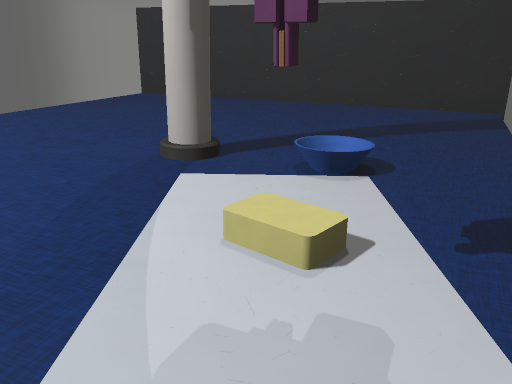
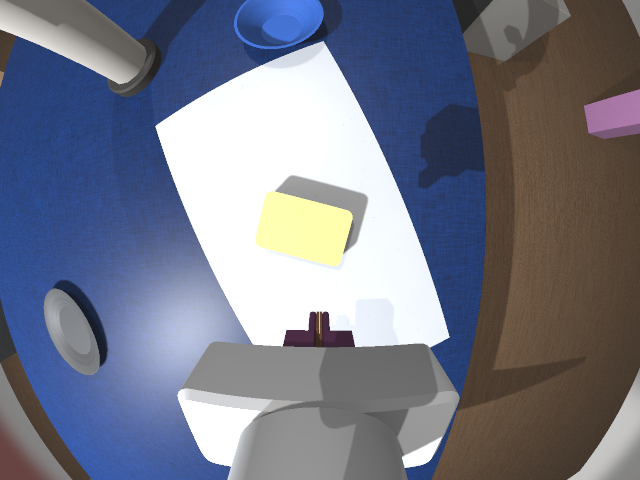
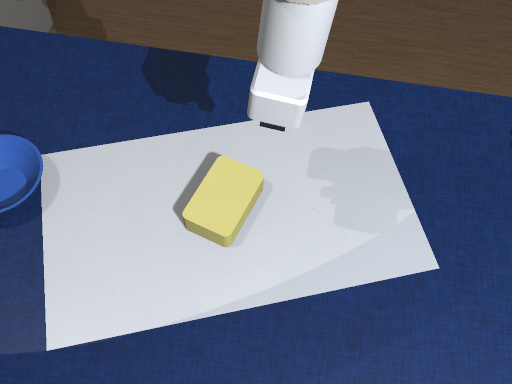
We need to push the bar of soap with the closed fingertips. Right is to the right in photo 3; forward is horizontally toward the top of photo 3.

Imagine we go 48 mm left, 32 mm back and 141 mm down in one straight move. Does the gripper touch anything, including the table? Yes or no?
Yes
